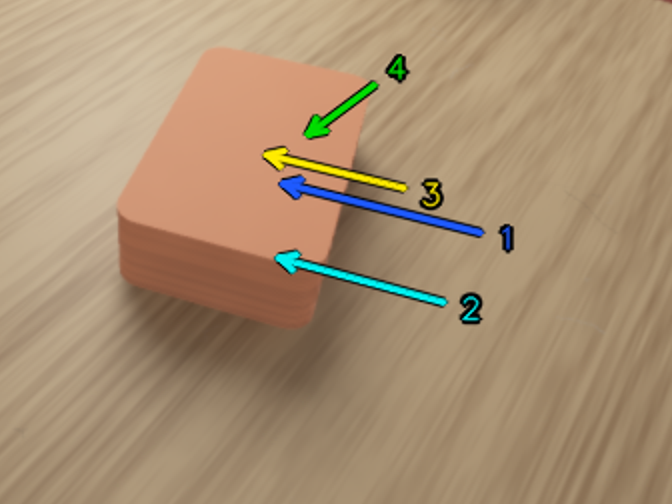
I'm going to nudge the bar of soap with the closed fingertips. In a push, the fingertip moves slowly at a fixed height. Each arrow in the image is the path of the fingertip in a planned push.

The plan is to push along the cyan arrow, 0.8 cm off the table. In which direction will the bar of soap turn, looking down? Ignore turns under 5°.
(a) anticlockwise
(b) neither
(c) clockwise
c
